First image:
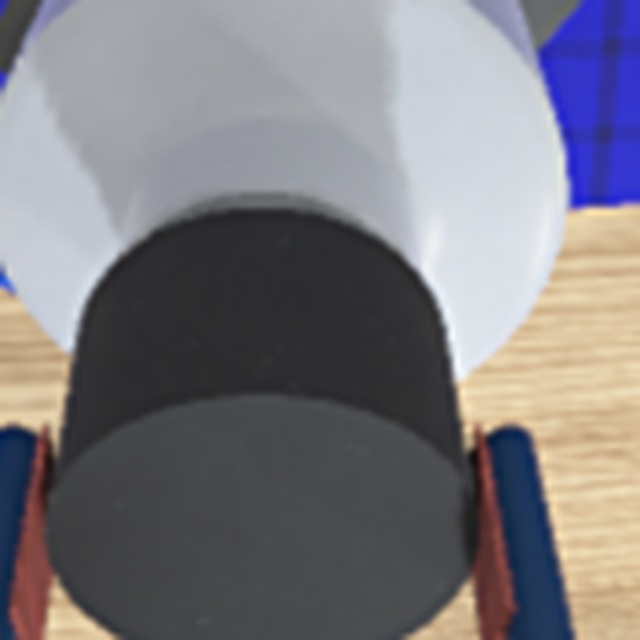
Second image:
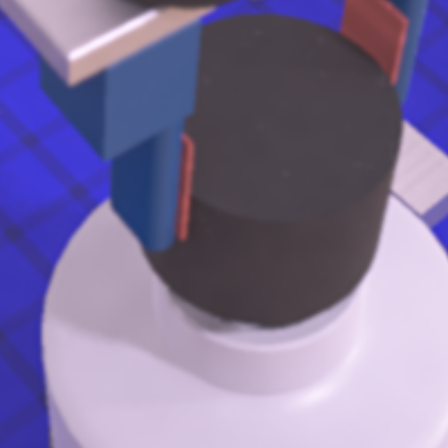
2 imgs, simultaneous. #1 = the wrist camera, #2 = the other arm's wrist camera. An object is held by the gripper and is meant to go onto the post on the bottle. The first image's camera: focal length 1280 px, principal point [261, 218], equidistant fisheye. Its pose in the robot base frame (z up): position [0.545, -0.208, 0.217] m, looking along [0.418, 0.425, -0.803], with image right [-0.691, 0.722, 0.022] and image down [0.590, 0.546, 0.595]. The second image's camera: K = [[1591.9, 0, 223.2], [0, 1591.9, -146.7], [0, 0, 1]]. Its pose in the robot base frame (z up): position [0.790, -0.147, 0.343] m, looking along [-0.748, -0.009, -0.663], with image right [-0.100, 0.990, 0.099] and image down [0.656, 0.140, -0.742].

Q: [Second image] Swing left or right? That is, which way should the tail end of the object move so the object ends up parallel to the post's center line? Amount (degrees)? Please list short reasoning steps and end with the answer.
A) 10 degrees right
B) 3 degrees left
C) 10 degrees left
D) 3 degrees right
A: Leading end at [257, 217]
20 mm back along its center line: [267, 147]
If it were straight, that would be at [261, 148]
The difference has a component of 5.5 px right
At about 5.85 px/mm, that's 5.5 / 5.85 = 0.9 mm
Its tail end leans asin(0.9 / 20) = 3° that way, so its leading end points left
Final answer: B

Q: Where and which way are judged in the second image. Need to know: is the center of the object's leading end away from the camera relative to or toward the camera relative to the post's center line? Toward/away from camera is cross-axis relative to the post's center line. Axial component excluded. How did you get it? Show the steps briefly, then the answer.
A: The second image: leading end at [257, 217], post at [261, 251]
The first image: leading end at [261, 358], post at [266, 319]
Let g be the gap along the axis, d the offset away from the second image's camera, and s the offset to the right in the second image
s ≈ -1.1 mm
In the second image it looks 5.9 mm out along the axis: 0.56 g + 0.83 d = 5.9
In the first image it looks 4.6 mm out along the axis: 0.62 g - 0.61 d + 0.49 s = 4.6
Solving: g = 9.2 mm, d = 0.9 mm
Final answer: away

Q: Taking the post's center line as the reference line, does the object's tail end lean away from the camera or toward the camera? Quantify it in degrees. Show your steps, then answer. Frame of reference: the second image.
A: Leading end at [257, 217]
20 mm back along its center line: [267, 147]
If it were straight, that would be at [261, 148]
The difference has a component of 1.2 px away from the camera
At about 4.71 px/mm, that's 1.2 / 4.71 = 0.3 mm
Its tail end leans asin(0.3 / 20) = 1° that way, so its leading end points toward the camera
Final answer: away, 1 degree

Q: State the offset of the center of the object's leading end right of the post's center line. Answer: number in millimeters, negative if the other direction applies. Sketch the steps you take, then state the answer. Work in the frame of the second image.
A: Leading end at [257, 217], post at [261, 251]
Gap along the axis ≈ 9.2 mm
Pushed straight on, it lands at [255, 247]
Its miss has a component of 5.8 px left
Scale that way ≈ 5.47 px/mm
Offset = 5.8 / 5.47 = 1.1 mm
Final answer: -1.1

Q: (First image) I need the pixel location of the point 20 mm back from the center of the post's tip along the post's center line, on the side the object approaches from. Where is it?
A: [259, 430]

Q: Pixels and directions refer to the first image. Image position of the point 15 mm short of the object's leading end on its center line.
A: [261, 449]

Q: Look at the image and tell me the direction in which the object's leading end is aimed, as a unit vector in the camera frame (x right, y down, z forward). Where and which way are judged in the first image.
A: [0.00, -0.58, 0.82]

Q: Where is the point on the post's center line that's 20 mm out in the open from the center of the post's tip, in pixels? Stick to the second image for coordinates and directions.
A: [265, 185]

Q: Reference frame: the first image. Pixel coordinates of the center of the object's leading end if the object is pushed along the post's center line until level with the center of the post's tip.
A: [265, 311]
